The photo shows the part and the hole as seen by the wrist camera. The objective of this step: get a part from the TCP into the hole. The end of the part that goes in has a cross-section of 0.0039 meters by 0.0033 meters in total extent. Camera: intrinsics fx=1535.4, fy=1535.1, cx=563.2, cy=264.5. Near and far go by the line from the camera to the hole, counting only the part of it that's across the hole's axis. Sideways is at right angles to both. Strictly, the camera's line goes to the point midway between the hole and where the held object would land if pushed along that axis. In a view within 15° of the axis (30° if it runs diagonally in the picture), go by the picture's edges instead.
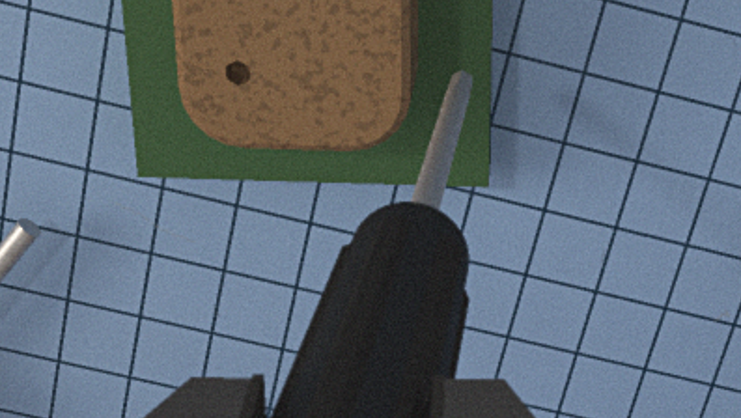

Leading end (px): [462, 80]
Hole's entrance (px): [237, 73]
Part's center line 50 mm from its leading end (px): [435, 169]
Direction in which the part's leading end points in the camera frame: [0.01, -0.36, 0.93]
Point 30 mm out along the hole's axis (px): [202, 133]
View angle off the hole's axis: 22°
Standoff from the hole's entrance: 8.4 mm
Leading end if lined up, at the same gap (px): [228, 88]
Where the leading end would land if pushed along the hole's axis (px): [464, 65]

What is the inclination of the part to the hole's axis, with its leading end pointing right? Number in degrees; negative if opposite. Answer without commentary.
3

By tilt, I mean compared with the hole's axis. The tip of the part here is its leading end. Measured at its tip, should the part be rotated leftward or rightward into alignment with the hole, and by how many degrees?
Leftward, 3°

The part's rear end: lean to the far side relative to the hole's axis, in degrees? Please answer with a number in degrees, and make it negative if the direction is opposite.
-4

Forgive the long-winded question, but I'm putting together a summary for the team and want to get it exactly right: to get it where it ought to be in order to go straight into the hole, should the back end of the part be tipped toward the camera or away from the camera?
Away

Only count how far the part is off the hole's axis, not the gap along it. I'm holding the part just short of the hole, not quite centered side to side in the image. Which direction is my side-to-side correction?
Leftward.

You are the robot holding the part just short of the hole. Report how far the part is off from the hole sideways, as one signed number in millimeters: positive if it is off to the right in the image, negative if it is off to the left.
+36.1 mm

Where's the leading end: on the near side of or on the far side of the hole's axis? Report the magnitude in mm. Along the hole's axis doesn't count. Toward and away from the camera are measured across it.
Near side, 16.4 mm

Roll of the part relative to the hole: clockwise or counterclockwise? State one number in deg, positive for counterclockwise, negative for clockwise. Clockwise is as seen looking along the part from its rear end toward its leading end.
0

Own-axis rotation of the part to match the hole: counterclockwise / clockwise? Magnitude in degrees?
0°
